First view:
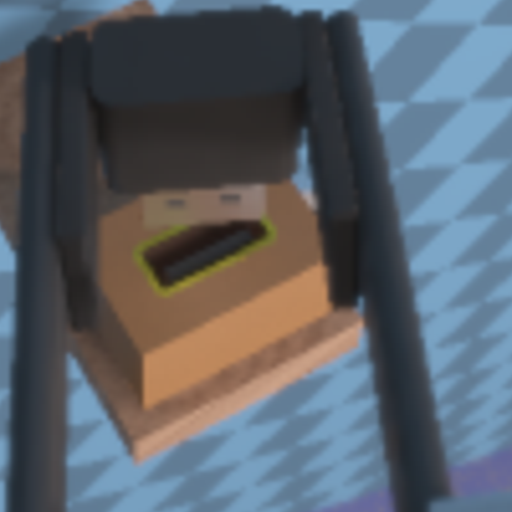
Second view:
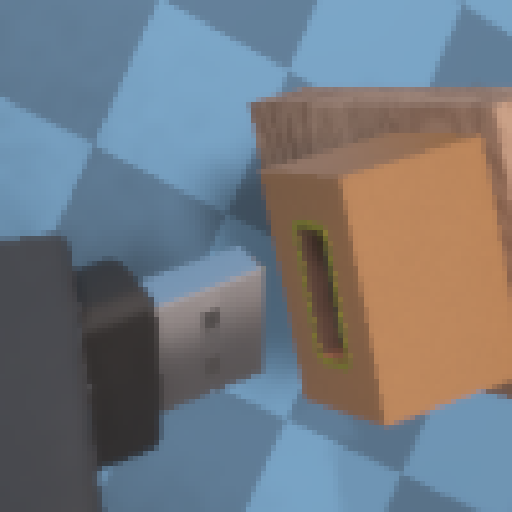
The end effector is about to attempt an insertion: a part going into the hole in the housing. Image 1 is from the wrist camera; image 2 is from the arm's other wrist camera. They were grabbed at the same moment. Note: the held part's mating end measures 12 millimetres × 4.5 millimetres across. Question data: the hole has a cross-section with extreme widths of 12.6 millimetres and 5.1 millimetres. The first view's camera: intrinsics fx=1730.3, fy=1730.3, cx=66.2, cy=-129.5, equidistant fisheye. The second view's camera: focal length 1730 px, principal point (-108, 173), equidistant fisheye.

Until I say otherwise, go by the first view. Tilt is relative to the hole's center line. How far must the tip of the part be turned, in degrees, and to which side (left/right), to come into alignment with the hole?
1.6 degrees, left
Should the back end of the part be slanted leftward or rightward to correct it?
It should be slanted rightward.
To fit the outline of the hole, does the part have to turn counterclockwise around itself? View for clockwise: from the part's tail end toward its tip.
Yes
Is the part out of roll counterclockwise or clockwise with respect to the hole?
Clockwise
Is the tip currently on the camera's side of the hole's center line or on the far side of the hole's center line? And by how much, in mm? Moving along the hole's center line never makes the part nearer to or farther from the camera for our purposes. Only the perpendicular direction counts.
1 mm to the far side
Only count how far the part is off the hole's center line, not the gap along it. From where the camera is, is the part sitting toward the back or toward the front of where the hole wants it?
back
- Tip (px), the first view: (202, 203)
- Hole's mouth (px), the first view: (205, 243)
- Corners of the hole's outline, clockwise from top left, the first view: (138, 251), (245, 197), (271, 235), (163, 291)
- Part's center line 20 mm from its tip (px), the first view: (198, 111)
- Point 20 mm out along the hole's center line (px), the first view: (208, 150)
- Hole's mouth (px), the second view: (321, 294)
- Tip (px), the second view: (253, 309)
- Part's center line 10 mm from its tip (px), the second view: (158, 345)
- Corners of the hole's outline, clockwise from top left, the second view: (295, 226), (322, 230), (347, 363), (320, 356)
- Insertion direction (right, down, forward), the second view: [0.94, -0.24, 0.24]
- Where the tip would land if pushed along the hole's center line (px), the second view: (314, 290)
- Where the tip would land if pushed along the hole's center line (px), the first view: (201, 232)
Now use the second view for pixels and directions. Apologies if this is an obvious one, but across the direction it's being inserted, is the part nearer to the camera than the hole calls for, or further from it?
further
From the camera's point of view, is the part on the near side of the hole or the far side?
The far side.
